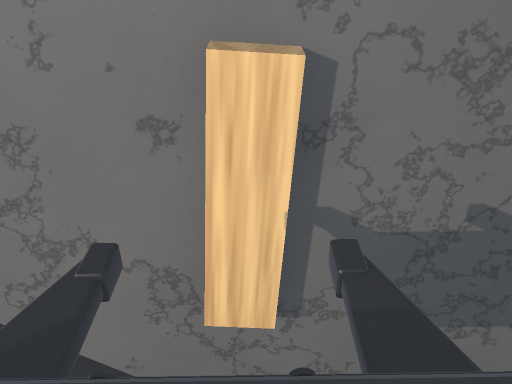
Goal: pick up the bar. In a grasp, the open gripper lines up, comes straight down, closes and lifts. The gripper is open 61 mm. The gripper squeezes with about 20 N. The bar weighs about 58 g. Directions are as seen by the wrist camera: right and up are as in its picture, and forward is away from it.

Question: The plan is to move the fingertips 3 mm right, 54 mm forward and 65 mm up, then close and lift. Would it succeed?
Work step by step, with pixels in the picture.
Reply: Open fingertips: [167, 80] and [313, 78]
Their height above the table: 6 mm
Way in: clear.
The fingers overlap it by 11 mm from their tips.
Width at the pads: 37 mm
Once gripped, the pads press on it head-on.
Weight: about 58 g
Center of mass: [246, 204], 59 mm horizontally from the middle of where it's gripped
The pads can hold that.
Answer: Yes

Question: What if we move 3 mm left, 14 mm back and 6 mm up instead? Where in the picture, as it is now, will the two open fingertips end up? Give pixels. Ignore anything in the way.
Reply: [94, 241] and [328, 237]

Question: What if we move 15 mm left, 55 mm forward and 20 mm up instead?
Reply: [126, 189] and [271, 187]

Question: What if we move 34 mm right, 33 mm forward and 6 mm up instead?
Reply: [241, 226] and [407, 224]

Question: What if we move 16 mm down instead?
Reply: [121, 311] and [328, 307]

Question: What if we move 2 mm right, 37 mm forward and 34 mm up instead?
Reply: [156, 150] and [318, 147]

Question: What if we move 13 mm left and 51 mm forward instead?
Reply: [129, 237] and [277, 234]

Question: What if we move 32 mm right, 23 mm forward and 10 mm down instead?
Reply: [233, 273] and [409, 270]

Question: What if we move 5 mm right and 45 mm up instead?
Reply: [138, 103] and [345, 99]
